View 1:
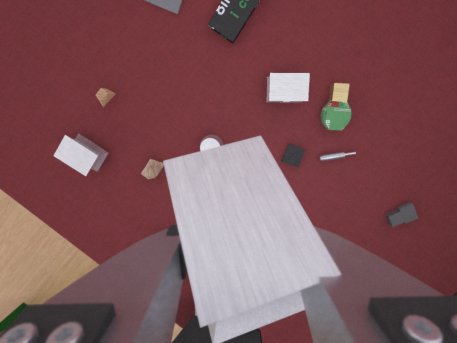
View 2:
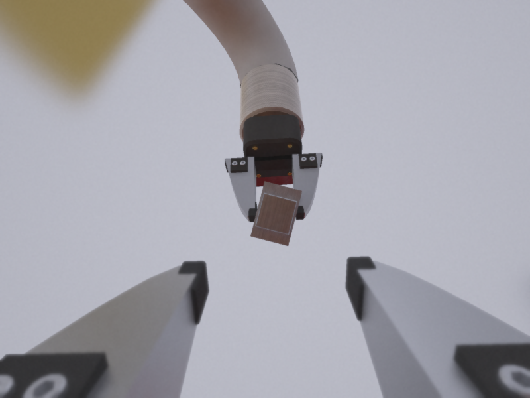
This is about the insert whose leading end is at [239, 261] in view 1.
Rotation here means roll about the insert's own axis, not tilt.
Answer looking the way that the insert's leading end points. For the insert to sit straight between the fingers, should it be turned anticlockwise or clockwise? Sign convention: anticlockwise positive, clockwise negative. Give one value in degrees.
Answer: -18
